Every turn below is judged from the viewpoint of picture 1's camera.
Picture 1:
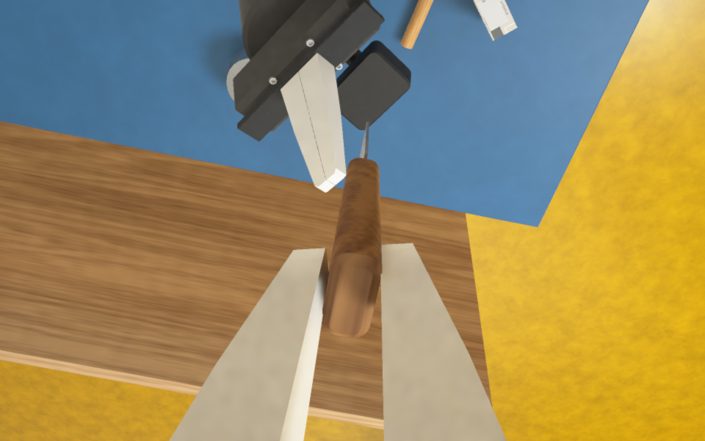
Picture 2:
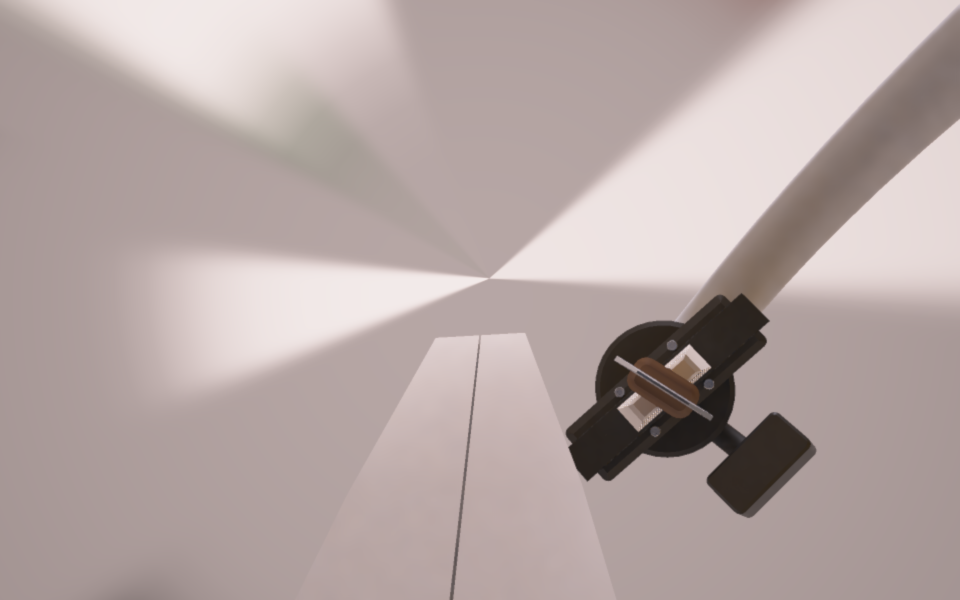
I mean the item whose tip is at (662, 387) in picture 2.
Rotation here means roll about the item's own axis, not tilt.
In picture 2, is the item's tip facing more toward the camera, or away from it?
toward
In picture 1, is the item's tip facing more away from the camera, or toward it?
away
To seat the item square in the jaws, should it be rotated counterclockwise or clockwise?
counterclockwise
